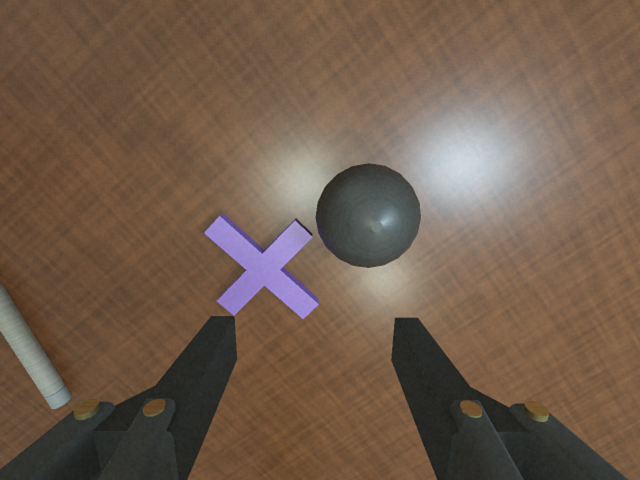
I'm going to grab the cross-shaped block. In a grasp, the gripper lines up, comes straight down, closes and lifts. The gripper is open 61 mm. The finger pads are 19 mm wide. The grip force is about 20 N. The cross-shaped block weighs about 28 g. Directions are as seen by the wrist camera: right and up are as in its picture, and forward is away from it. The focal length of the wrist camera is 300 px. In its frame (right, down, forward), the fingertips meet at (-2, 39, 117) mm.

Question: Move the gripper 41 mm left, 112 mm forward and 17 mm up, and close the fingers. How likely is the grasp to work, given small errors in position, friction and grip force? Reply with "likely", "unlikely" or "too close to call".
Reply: too close to call

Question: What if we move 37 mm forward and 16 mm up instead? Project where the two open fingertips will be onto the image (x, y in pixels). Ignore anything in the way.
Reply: (256, 284) and (375, 285)

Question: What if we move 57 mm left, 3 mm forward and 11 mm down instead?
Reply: (96, 364) and (249, 365)

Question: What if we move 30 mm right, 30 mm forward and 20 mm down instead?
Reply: (314, 358) and (438, 359)

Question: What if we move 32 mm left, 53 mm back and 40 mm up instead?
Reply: (13, 230) and (304, 233)
